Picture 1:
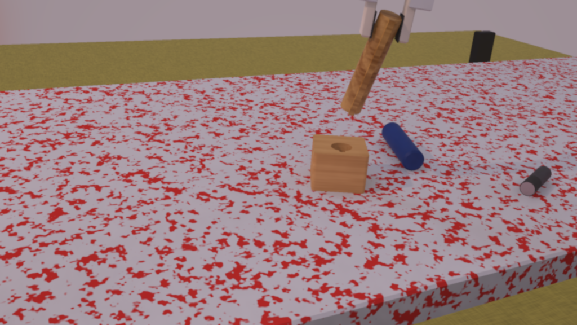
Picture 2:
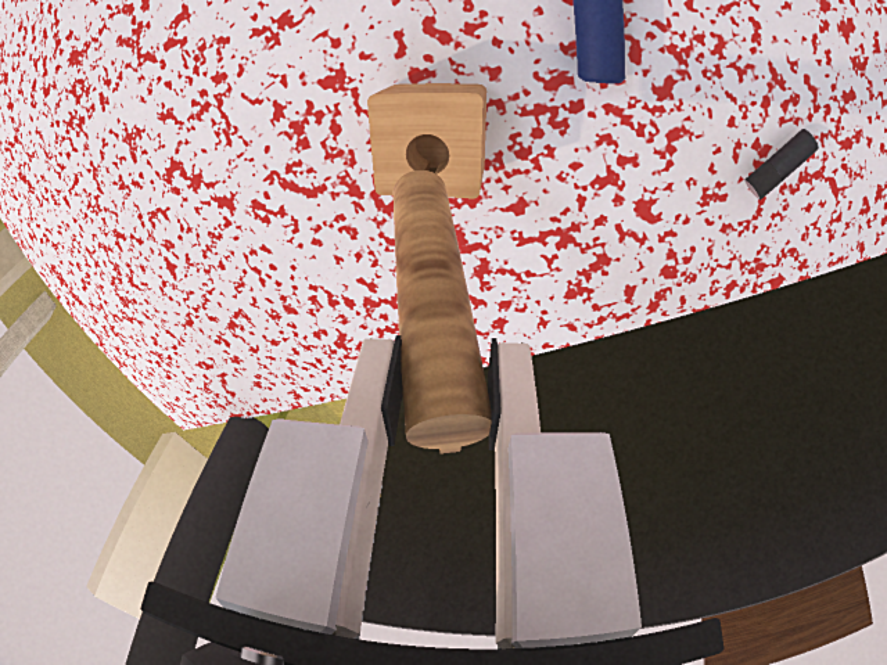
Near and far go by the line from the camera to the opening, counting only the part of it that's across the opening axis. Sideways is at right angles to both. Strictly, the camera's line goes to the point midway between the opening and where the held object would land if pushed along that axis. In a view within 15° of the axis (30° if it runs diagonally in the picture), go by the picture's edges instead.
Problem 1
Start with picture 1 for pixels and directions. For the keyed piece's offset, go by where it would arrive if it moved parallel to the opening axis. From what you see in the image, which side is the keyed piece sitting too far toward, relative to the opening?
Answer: The right

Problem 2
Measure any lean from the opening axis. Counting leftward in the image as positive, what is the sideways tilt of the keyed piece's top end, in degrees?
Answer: -16°

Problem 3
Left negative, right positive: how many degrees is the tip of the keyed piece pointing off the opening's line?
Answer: -16°

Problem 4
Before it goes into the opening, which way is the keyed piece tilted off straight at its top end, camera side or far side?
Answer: Camera side

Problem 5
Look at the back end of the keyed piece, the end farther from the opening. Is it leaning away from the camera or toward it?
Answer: Toward it

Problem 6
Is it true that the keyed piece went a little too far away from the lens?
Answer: No

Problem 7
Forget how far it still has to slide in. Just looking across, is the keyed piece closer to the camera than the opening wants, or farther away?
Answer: closer
